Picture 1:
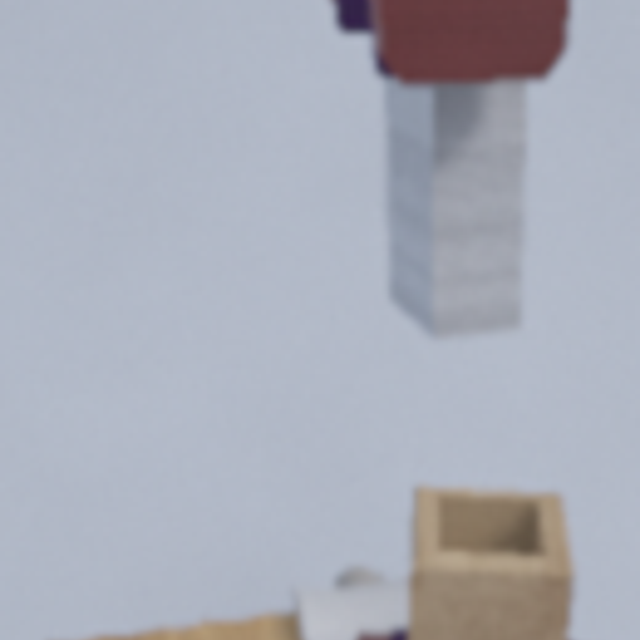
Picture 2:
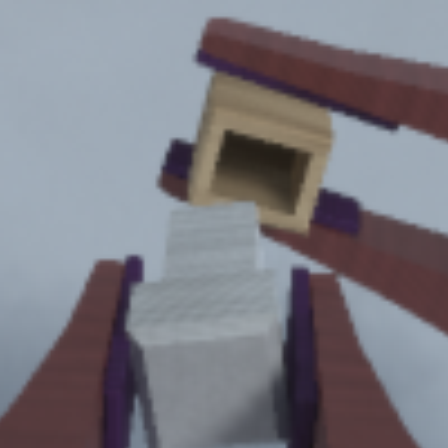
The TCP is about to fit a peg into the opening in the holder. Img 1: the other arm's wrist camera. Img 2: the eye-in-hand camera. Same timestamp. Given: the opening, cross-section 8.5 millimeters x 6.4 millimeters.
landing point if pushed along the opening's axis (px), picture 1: (445,501)
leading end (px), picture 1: (453,315)
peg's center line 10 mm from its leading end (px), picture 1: (454,134)
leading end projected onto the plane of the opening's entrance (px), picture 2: (219,192)

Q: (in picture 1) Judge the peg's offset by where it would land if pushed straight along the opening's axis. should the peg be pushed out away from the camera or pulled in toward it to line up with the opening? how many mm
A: pulled in toward the camera, 3.1 mm
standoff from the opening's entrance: 11.7 mm
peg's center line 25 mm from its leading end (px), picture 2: (212,365)

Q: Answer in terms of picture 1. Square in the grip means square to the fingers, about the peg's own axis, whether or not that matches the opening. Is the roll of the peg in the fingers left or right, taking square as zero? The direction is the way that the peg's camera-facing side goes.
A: right
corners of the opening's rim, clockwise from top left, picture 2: (224,128), (312,153), (294,216), (207,193)
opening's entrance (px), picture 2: (259,173)
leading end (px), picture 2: (216,233)

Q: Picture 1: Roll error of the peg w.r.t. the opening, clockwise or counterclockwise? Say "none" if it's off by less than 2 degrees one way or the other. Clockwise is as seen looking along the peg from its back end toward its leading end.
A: counterclockwise

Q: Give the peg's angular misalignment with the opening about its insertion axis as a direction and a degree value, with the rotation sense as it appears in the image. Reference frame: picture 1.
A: anticlockwise 22 deg
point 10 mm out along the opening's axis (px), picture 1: (501,364)
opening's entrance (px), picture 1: (490,524)
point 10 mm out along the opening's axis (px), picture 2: (260,207)
